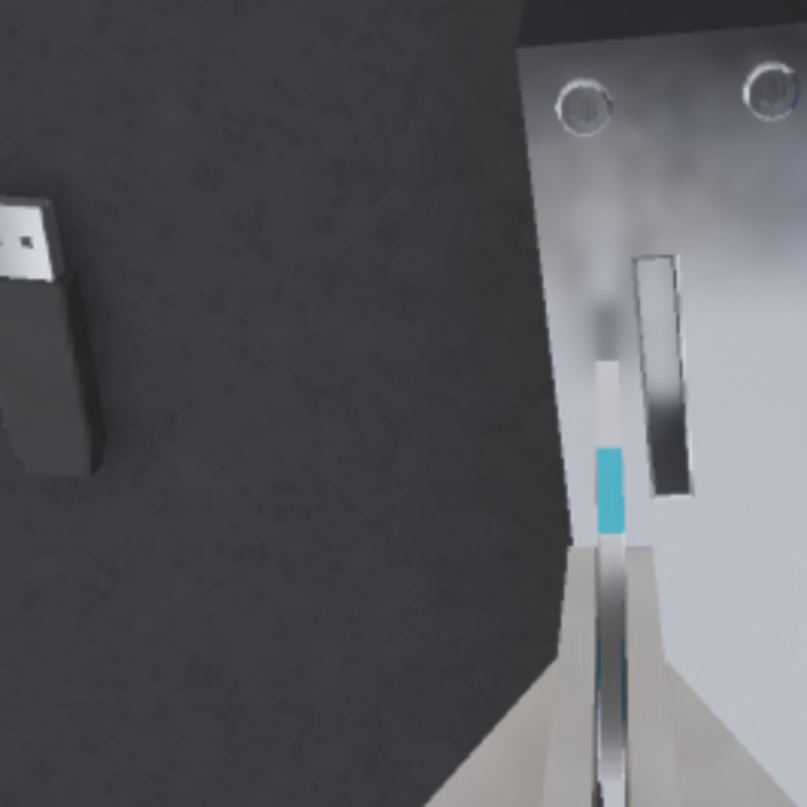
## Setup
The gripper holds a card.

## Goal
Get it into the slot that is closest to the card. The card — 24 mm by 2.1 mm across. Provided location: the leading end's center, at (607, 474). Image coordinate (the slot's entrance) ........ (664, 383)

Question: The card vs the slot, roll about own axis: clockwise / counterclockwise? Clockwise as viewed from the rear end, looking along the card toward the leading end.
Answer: Clockwise

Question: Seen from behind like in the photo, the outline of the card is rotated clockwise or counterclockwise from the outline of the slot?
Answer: clockwise

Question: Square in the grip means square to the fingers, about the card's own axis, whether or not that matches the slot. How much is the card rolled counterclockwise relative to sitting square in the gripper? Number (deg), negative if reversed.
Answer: 0

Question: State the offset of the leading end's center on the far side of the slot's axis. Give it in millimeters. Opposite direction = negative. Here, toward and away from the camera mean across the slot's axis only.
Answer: 5.9

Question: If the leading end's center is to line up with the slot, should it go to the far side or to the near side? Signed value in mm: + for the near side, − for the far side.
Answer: 5.9
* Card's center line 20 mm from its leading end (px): (609, 583)
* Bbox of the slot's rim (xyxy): [636, 258, 691, 498]
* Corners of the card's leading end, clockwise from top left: (596, 360), (618, 360), (618, 579), (597, 580)
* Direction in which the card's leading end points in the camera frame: [-0.02, -0.52, 0.85]
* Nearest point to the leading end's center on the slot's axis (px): (668, 415)
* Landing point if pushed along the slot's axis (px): (606, 440)
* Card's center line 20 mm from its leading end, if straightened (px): (609, 583)
